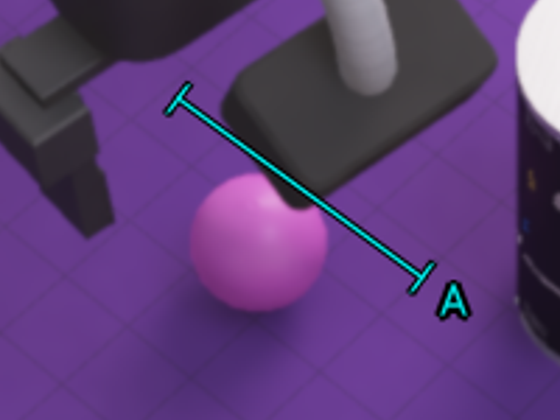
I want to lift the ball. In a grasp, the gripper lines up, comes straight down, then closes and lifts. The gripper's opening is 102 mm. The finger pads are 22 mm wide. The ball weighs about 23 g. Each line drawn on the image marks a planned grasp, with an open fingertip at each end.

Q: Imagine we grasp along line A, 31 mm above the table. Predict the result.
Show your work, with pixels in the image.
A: Open fingertips: [178, 98] and [422, 277]
Way in: clear.
The fingers overlap it by 9 mm from their tips.
They meet a corner or a slope.
That's too steep for friction to hold.
Answer: It slips out of the fingers as they lift.
